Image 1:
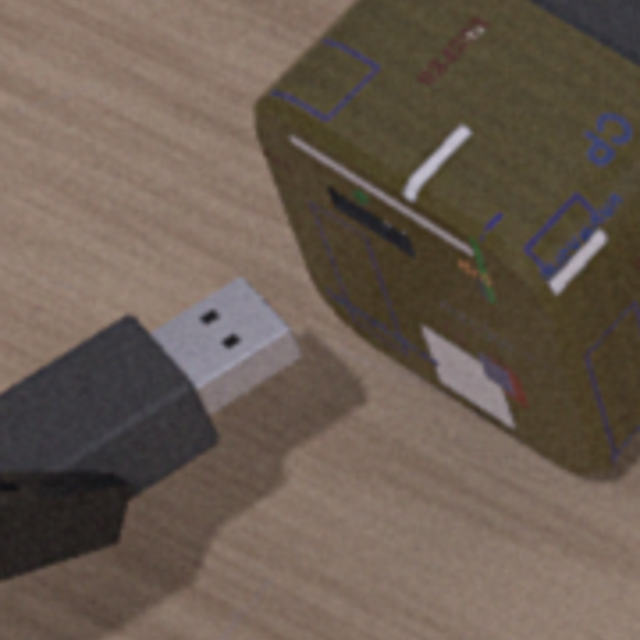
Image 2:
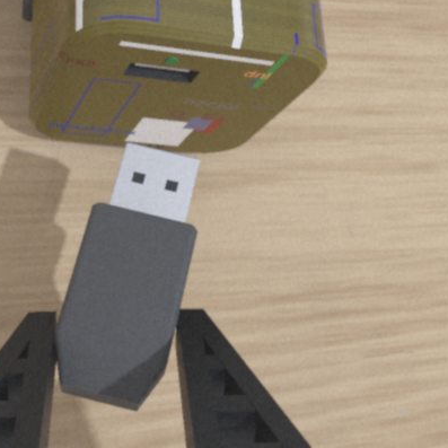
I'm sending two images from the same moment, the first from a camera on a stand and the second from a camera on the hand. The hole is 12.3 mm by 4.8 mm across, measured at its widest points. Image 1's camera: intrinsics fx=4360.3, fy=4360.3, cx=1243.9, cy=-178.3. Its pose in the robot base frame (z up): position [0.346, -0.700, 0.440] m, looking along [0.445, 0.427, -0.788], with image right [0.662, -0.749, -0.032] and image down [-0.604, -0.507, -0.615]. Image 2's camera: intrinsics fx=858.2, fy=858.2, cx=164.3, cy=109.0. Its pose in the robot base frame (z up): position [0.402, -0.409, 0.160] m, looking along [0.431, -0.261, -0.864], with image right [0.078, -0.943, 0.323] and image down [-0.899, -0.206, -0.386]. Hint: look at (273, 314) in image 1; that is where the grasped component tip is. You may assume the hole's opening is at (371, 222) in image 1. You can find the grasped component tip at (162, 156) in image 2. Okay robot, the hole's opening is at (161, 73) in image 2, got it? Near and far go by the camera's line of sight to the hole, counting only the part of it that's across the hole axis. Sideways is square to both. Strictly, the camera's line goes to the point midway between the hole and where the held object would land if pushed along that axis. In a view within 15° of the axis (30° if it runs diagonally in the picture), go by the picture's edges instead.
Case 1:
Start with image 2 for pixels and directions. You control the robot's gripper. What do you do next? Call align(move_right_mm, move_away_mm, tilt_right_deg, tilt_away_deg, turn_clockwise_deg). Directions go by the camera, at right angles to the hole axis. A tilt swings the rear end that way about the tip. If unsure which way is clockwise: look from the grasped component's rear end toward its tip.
align(0.2, 0.8, 15, 6, 16)
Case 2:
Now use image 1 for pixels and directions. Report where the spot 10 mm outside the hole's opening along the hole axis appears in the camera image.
(309, 286)
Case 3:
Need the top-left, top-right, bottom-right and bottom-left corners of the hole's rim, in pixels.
(325, 183), (409, 236), (417, 260), (334, 207)
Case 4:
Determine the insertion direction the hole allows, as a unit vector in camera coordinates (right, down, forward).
[0.57, -0.66, 0.49]
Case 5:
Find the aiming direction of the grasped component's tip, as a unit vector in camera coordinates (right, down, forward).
[0.78, -0.50, 0.38]
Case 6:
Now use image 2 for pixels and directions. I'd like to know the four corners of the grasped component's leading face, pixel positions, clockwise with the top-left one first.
(126, 141), (200, 158), (197, 170), (126, 153)
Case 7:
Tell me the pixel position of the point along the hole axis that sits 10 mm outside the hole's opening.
(163, 128)
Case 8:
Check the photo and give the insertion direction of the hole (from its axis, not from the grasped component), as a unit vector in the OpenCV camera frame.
[-0.03, -0.92, 0.40]
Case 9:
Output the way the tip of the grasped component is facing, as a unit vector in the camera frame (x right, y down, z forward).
[0.23, -0.85, 0.48]
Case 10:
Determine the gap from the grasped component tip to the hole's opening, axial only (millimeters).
15.2
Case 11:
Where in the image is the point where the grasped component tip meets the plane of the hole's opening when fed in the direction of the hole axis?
(160, 71)
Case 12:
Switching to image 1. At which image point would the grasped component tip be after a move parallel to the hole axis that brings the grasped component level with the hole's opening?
(367, 216)
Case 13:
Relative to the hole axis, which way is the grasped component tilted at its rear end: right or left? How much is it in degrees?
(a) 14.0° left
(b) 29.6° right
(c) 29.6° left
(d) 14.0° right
a
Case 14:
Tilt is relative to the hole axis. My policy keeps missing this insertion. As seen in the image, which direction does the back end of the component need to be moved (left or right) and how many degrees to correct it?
Right, 14.0 degrees
